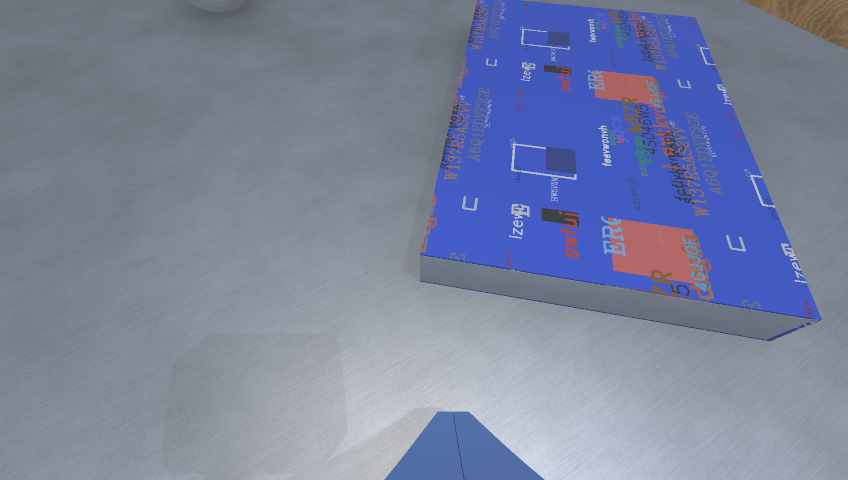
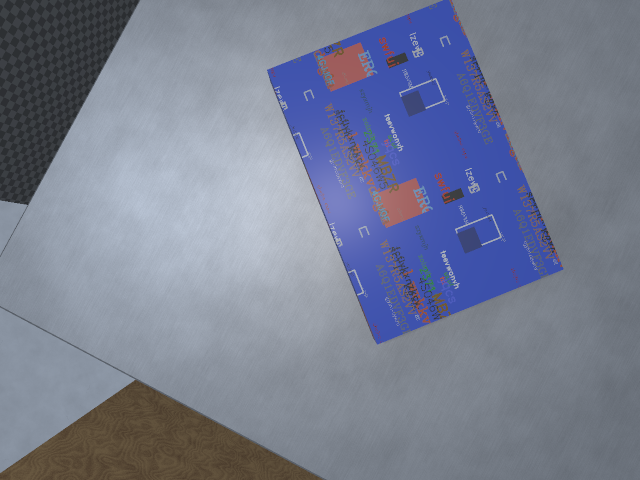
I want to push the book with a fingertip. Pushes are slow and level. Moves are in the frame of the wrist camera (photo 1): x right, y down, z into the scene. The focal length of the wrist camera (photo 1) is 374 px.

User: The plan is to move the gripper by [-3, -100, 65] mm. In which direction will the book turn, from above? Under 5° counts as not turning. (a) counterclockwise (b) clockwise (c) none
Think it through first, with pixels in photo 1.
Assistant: The push goes from [452, 427] to [436, 156].
In photo 1, it goes mostly up.
The center of mass is at [585, 122]. Projected to the push's height, it's at [587, 117].
The push's line passes left of the center of mass.
Pushing up, left of the center of mass, turns it clockwise.
Answer: b
